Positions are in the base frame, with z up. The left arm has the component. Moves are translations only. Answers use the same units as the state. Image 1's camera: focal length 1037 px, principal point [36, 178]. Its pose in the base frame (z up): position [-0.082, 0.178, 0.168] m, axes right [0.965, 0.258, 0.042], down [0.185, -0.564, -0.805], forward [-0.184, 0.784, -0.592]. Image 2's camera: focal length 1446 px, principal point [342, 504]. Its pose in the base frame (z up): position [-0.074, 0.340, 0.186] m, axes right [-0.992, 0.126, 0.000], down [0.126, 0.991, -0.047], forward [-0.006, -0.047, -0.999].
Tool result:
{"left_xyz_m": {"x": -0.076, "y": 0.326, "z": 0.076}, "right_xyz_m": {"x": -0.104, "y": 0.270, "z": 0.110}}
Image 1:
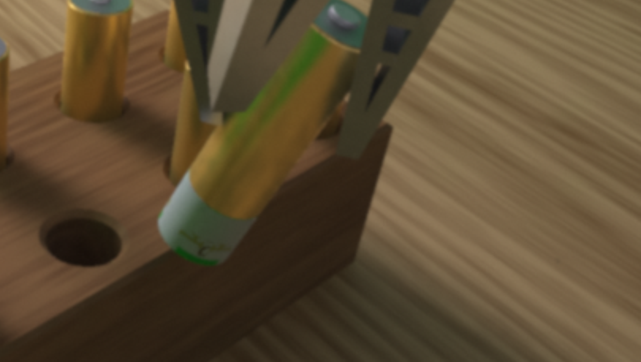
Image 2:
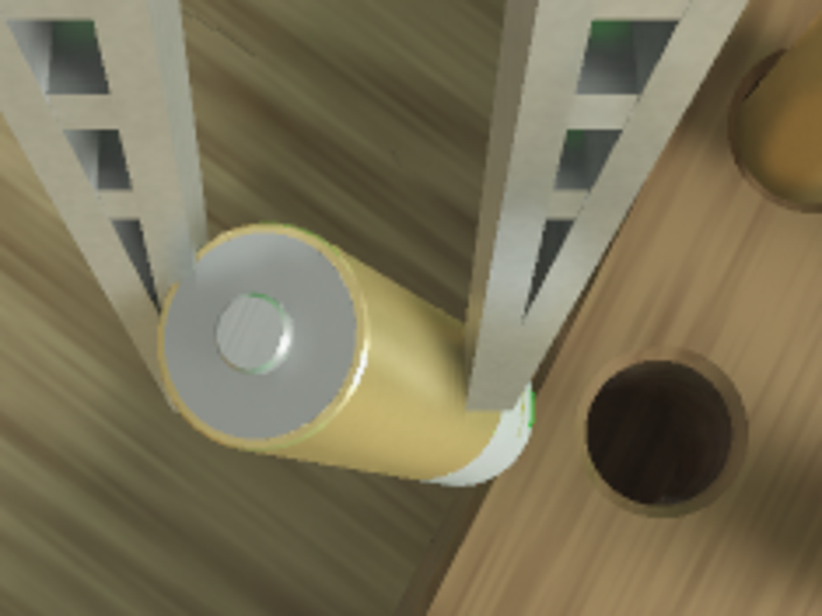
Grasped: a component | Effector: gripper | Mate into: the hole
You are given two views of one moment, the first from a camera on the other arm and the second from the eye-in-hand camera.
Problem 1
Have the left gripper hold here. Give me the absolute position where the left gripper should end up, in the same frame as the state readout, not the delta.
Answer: {"x": -0.076, "y": 0.326, "z": 0.076}
